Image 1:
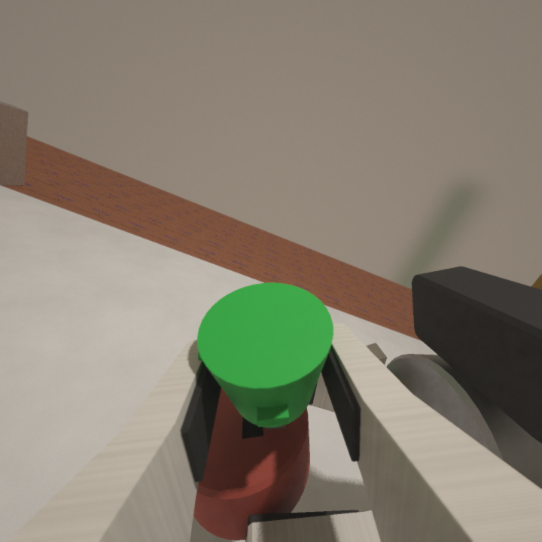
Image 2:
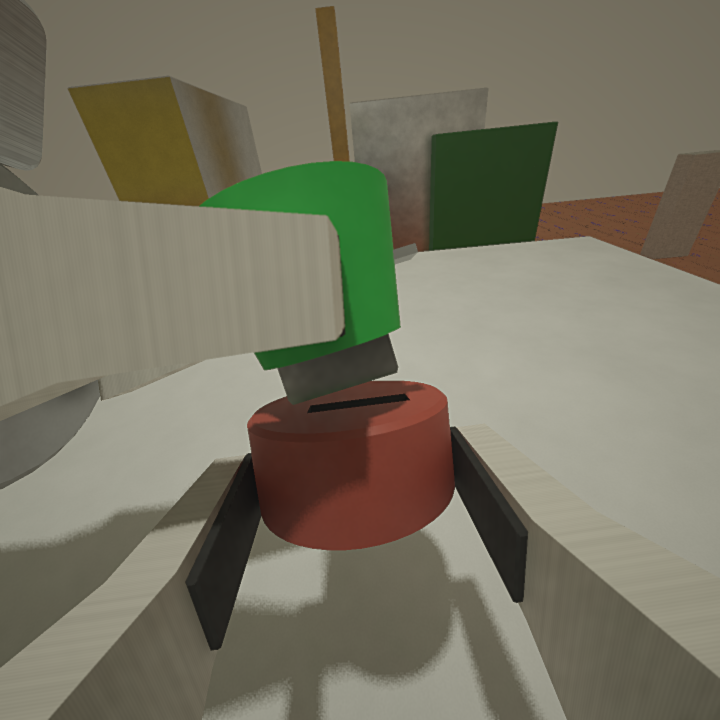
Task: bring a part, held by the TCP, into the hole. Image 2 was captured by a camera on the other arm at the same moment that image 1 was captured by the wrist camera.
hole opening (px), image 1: (252, 405)
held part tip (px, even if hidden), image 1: (273, 395)
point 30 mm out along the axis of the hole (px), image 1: (242, 339)
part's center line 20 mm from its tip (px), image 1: (269, 359)
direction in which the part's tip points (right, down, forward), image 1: [0.06, 0.85, 0.52]
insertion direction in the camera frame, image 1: [0.08, 0.93, 0.35]
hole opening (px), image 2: (358, 402)
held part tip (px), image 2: (345, 385)
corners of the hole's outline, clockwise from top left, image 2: (310, 405), (405, 393), (410, 400), (306, 413)
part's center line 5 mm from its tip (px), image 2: (338, 363)
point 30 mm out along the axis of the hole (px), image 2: (343, 276)
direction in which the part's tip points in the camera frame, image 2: [0.29, 0.95, 0.12]
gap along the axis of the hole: 6 mm
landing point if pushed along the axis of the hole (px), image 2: (349, 413)
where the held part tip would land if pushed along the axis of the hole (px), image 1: (275, 408)
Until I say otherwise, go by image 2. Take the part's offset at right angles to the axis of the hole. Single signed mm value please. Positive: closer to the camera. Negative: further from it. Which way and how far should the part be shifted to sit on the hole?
-8
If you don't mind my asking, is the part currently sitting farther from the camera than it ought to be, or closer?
closer
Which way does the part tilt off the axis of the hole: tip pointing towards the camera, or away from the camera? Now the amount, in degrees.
0°
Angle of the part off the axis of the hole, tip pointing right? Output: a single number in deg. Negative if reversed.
11
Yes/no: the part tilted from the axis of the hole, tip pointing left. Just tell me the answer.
no
